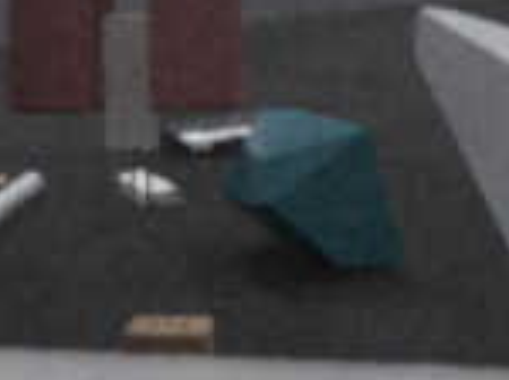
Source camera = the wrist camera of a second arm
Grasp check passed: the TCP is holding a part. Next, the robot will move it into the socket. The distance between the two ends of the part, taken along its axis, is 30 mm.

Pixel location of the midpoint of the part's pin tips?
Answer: (132, 195)
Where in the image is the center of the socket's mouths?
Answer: (169, 324)
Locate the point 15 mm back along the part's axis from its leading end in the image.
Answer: (132, 104)
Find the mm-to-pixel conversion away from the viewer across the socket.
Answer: 2.1
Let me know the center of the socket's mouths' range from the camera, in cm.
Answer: 17.2 cm
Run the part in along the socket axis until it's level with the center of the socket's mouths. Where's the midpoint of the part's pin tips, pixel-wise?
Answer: (136, 310)
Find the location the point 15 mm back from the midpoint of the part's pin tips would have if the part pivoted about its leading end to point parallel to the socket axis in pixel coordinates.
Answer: (129, 103)
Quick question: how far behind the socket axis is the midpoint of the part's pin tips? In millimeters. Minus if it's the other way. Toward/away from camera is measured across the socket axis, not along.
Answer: 8
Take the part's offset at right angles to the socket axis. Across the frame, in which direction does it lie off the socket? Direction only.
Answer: left
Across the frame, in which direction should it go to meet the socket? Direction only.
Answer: right
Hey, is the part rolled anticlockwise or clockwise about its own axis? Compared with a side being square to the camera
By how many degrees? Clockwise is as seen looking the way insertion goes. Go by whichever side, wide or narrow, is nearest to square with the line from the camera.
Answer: Unclear from this view: probably between 40° clockwise and 5° anticlockwise. A closer look or another angle would help.
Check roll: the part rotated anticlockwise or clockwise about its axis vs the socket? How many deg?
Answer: Unclear from this view: somewhere between 23° clockwise and 22° anticlockwise. A closer look or another angle would help.
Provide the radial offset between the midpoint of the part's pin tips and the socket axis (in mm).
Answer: 10 mm
